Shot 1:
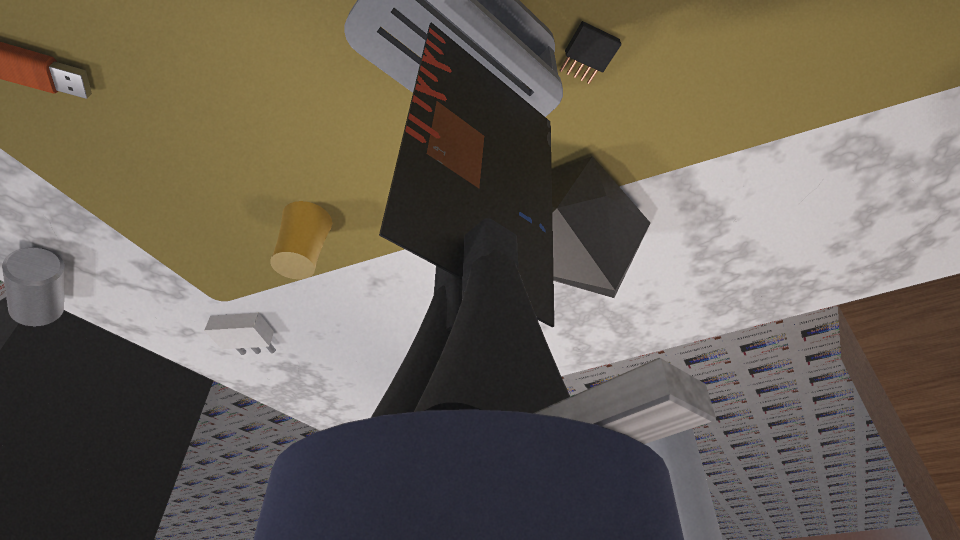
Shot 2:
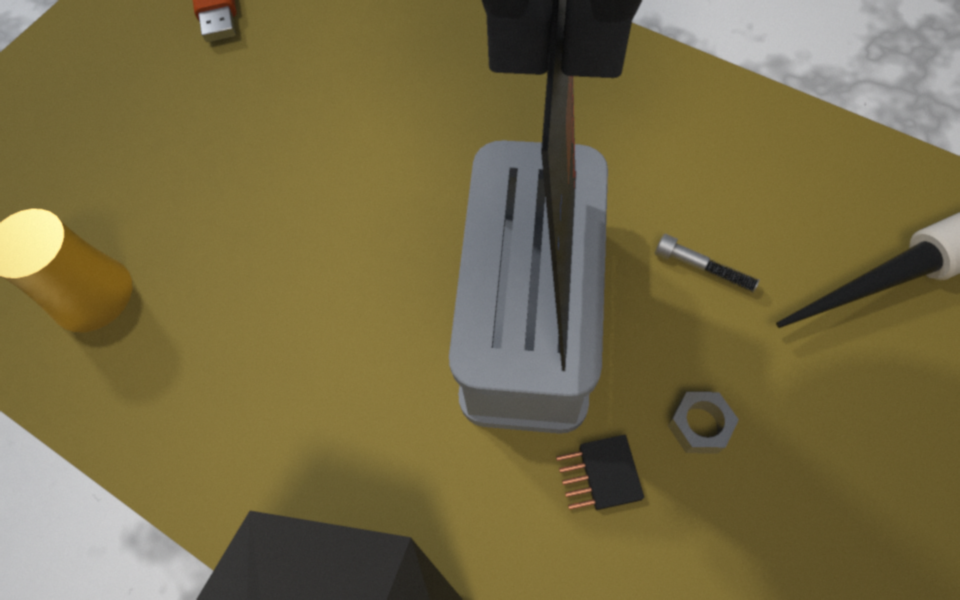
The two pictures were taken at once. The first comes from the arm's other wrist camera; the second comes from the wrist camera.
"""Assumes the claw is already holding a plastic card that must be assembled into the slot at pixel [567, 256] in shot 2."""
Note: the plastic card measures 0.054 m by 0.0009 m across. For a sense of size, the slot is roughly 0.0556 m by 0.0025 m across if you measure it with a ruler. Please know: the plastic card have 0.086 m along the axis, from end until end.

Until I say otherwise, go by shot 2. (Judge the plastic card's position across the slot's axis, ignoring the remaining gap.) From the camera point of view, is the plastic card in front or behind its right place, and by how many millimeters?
In front, 9 mm

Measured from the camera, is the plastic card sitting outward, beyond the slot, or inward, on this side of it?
Inward

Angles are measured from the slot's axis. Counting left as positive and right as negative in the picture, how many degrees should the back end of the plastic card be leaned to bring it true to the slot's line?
-5.2°

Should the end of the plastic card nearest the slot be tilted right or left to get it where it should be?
left

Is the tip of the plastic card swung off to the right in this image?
Yes.
